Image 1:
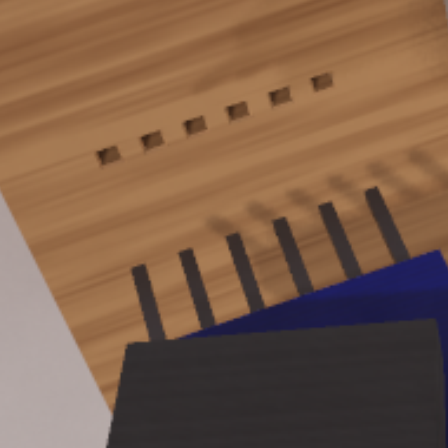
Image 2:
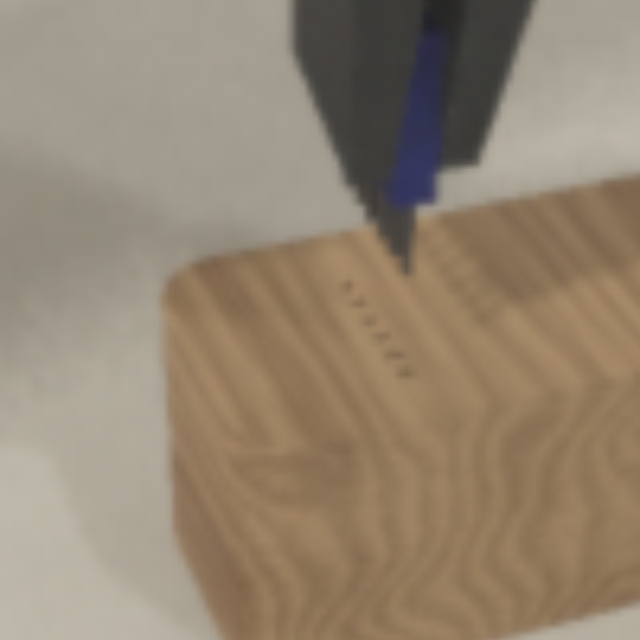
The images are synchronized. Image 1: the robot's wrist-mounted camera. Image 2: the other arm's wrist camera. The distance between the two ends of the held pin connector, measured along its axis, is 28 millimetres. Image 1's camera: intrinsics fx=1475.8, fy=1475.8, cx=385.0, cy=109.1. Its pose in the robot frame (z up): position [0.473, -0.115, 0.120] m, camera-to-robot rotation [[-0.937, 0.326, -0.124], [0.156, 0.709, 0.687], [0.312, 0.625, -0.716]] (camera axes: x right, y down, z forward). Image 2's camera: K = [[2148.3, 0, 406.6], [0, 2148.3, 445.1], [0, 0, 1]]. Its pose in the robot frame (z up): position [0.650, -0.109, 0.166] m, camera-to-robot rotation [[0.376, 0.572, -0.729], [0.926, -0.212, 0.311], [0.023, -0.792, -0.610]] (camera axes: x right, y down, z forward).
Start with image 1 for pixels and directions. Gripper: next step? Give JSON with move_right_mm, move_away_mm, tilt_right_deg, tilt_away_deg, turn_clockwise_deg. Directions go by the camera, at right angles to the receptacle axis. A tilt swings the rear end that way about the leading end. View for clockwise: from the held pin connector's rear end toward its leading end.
{"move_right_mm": 0.1, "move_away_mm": 0.0, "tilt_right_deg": 0, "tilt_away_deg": 0, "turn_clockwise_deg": -2}
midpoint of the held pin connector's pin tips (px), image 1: (256, 231)
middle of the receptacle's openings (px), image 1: (217, 120)
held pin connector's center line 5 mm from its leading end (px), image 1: (274, 280)
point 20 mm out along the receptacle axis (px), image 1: (285, 304)
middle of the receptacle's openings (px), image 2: (375, 327)
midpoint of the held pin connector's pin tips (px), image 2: (377, 228)
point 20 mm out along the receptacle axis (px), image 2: (378, 166)
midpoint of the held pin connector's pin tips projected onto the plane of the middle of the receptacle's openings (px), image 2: (375, 327)
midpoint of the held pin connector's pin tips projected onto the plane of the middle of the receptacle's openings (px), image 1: (216, 120)
